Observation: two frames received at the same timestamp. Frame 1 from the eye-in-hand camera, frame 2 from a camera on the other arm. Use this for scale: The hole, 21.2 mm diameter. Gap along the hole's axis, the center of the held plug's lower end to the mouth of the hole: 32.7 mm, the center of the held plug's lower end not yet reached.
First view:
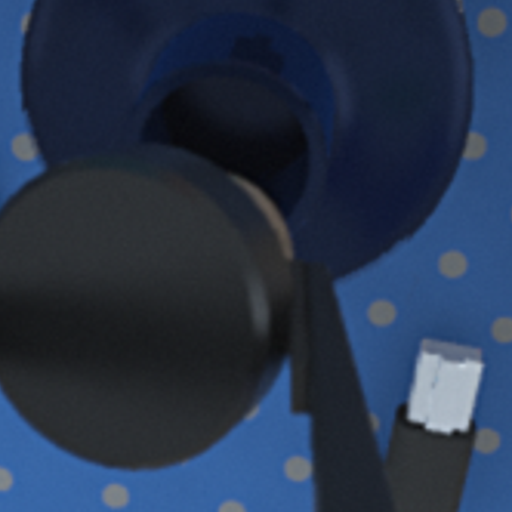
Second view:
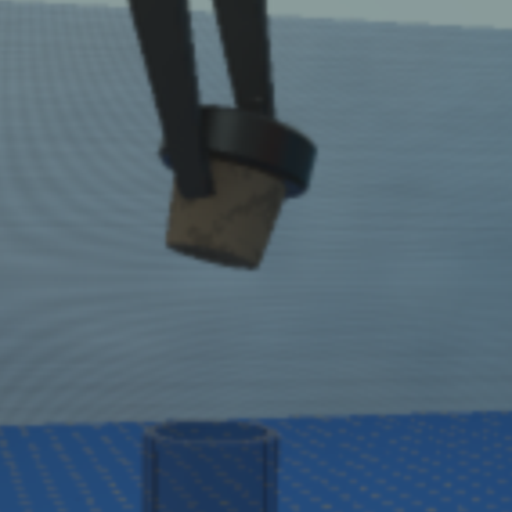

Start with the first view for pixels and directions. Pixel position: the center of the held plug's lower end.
(210, 255)
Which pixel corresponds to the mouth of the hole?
(223, 160)
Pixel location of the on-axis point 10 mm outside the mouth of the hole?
(215, 187)
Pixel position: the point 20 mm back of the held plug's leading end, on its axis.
(132, 305)
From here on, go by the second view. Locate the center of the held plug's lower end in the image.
(212, 256)
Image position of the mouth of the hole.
(211, 431)
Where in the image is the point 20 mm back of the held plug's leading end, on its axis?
(237, 153)
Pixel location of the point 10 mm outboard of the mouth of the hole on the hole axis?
(211, 377)
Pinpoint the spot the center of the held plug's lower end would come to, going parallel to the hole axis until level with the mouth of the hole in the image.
(209, 433)
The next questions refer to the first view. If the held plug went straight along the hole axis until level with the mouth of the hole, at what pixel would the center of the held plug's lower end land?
(238, 156)
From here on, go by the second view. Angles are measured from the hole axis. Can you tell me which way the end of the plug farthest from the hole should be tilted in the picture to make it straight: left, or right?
Left
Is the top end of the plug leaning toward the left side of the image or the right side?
Right side
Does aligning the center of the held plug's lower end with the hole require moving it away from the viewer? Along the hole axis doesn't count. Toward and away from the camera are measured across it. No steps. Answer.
Yes
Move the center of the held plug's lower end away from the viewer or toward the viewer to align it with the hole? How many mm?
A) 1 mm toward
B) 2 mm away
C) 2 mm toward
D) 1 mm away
B
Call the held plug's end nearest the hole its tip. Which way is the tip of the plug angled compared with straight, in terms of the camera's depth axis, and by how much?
Toward the camera, 11.0°
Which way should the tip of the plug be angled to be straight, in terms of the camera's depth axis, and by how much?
Away from the camera, 11.0°
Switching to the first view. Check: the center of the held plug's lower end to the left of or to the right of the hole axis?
Right
